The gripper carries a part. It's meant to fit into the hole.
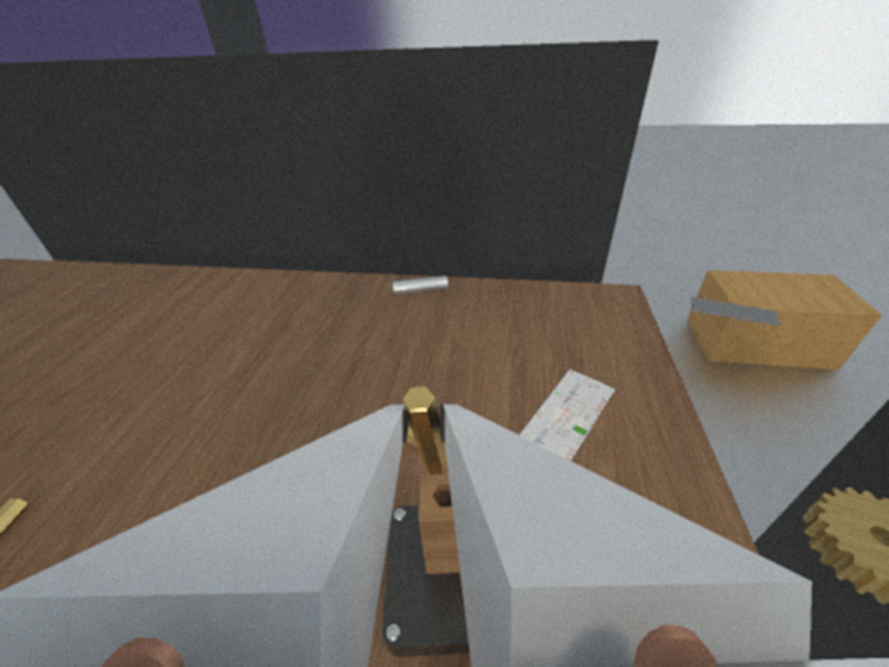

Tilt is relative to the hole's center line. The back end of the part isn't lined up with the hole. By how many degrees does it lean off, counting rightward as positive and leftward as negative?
-5°
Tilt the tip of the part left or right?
Left
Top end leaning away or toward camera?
toward
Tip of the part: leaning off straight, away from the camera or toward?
Away
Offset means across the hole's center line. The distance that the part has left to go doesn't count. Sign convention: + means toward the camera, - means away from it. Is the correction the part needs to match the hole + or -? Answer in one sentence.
The correction is +.
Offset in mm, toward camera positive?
-2.4 mm
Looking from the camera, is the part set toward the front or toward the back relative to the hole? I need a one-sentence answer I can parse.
It is set toward the back.
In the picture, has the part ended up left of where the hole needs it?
Yes
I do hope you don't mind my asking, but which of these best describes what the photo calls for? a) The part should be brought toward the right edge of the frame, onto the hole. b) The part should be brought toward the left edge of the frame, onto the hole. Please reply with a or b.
a
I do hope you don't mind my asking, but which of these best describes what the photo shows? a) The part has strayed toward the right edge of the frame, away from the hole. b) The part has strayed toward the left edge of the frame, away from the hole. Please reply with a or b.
b
